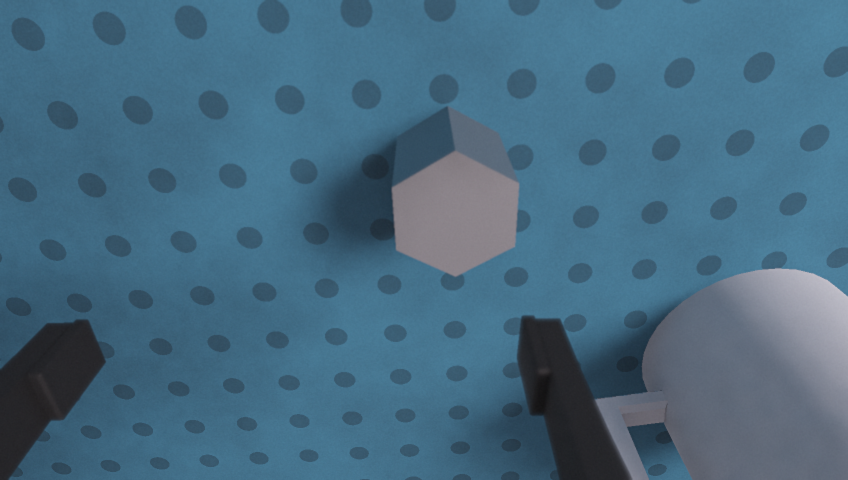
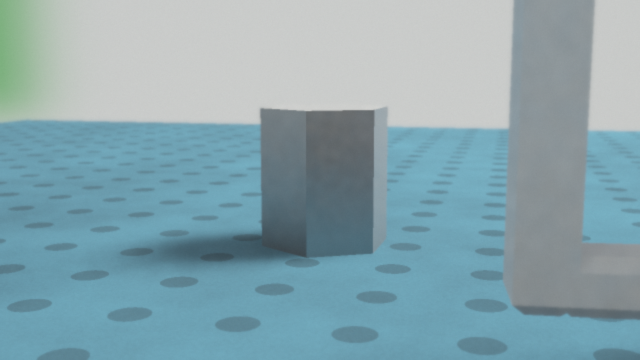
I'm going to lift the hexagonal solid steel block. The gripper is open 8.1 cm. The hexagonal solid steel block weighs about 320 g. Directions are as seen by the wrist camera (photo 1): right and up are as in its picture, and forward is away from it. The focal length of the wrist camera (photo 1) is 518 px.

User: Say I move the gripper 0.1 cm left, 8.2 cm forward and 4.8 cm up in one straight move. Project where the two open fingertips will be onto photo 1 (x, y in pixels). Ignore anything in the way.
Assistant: (242, 158) and (473, 157)

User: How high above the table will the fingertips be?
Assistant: -0.4 cm

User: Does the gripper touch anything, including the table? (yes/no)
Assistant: yes
